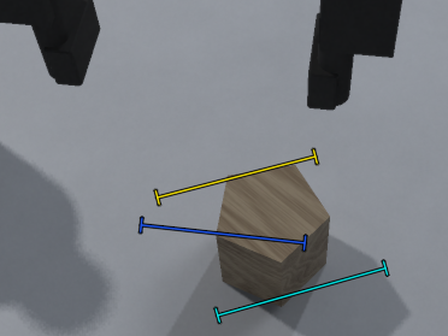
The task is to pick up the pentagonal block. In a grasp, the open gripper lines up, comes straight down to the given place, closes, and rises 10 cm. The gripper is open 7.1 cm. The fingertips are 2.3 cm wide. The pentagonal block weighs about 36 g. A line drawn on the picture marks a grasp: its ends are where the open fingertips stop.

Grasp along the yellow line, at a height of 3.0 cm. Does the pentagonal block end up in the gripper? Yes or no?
Yes
